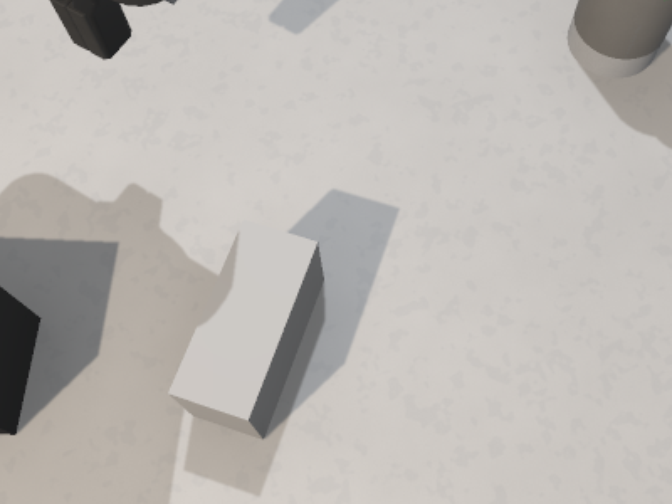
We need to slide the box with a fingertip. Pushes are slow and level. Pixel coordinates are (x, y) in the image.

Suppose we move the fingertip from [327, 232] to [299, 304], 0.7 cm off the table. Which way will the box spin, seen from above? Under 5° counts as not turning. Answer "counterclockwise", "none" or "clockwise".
clockwise
